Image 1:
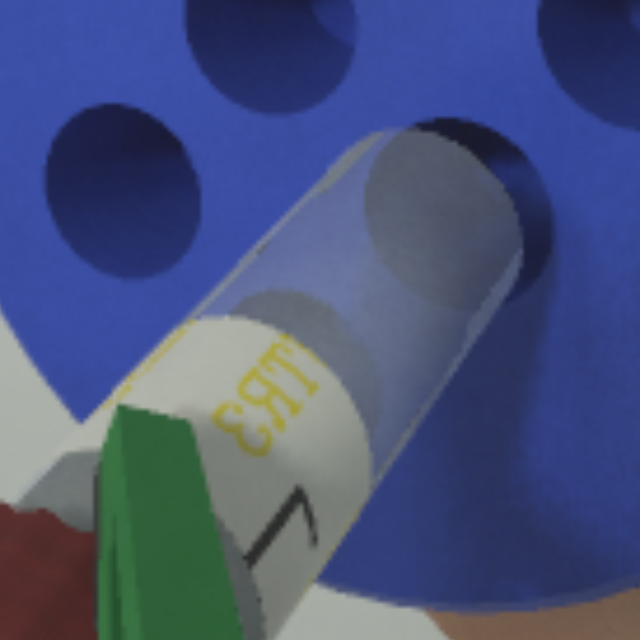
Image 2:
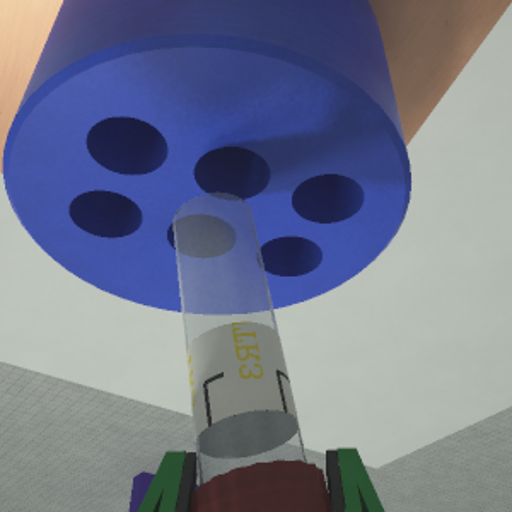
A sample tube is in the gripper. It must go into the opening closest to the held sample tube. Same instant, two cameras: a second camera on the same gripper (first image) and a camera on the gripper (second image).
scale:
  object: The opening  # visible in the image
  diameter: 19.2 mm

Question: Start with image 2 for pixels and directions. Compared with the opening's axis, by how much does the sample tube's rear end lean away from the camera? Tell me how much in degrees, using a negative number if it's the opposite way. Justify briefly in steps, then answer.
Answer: If it were straight, the sample tube would be seen about 49° from end-on
It's seen about 48° from end-on
Its rear end leans 49 - 48 = 1° toward the camera, so its tip points away from the camera
Final answer: -1
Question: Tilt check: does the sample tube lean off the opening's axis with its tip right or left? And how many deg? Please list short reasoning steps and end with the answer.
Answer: Tip at (212, 217)
50 mm back along its center line: (245, 421)
If it were straight, that would be at (196, 428)
The difference has a component of 48.7 px right
At about 5.57 px/mm, that's 48.7 / 5.57 = 8.7 mm
Its rear end leans asin(8.7 / 50) = 10° that way, so its tip points left
Final answer: left, 10 deg
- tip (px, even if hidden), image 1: (426, 220)
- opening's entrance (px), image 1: (456, 214)
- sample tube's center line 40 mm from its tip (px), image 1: (223, 470)
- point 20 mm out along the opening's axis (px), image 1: (387, 280)
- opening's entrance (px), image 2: (232, 174)
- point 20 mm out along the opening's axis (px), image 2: (229, 237)
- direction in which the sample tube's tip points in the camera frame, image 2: [-0.20, -0.69, 0.69]
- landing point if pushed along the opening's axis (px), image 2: (215, 174)
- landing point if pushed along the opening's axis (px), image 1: (472, 178)
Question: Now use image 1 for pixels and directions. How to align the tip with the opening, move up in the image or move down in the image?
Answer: down
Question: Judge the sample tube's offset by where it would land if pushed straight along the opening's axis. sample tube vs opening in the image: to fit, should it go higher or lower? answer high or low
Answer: low
